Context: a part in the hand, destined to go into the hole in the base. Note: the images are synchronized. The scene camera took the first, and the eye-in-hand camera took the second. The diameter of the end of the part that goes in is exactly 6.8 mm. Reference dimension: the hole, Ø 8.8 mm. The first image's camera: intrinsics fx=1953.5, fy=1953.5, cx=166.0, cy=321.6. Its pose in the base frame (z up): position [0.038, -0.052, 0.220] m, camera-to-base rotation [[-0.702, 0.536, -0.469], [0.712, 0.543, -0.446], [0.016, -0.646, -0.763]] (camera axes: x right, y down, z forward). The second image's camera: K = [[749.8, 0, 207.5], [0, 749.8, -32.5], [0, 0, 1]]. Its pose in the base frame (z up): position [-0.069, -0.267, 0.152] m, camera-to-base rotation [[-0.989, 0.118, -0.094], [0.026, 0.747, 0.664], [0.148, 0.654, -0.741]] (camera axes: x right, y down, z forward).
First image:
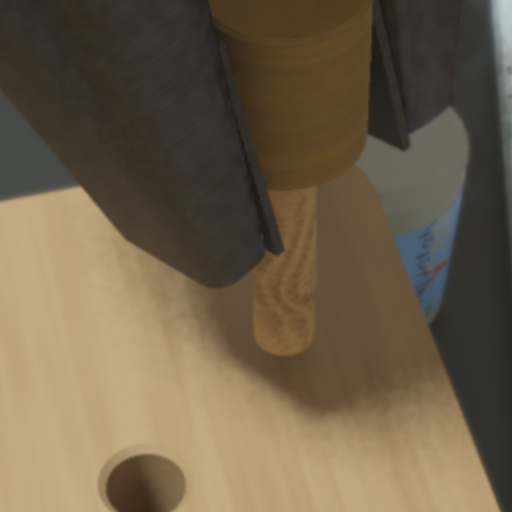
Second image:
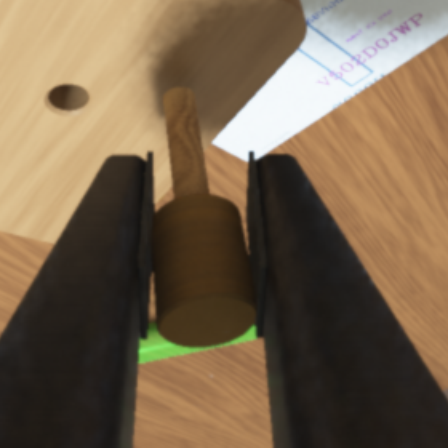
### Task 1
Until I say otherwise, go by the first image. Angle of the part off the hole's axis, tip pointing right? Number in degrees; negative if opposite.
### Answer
-1
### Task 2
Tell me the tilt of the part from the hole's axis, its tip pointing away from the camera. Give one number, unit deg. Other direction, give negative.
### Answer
-3
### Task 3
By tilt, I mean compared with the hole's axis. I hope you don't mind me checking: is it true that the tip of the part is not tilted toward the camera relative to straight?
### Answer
No
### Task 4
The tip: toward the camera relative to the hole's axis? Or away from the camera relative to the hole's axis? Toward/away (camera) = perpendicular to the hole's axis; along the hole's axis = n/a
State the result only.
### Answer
Away
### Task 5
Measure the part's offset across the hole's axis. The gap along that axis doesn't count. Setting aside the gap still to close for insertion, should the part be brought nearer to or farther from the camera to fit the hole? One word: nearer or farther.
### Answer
nearer
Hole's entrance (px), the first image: (145, 482)
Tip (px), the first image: (284, 332)
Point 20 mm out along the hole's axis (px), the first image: (132, 369)
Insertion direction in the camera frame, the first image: [0.06, 0.63, 0.77]
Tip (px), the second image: (179, 98)
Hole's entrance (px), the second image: (68, 100)
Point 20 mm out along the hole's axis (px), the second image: (62, 178)
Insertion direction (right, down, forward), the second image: [-0.08, -0.63, 0.77]
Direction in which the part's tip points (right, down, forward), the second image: [-0.13, -0.61, 0.79]
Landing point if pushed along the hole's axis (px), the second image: (178, 87)
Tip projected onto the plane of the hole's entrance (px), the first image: (284, 349)
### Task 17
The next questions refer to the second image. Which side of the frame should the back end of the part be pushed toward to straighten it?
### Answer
Left
